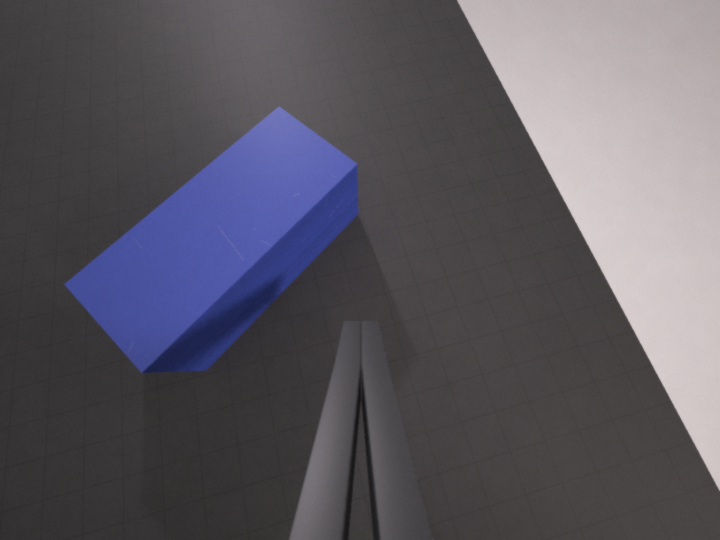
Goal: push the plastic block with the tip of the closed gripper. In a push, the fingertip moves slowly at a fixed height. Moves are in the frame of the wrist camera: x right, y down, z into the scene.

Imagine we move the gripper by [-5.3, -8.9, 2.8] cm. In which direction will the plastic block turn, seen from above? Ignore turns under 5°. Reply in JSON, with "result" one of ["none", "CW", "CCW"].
{"result": "CCW"}

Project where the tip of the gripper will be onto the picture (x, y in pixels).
[253, 148]

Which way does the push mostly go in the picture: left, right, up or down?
up

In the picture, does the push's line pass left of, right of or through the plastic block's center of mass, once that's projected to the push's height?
Right of it
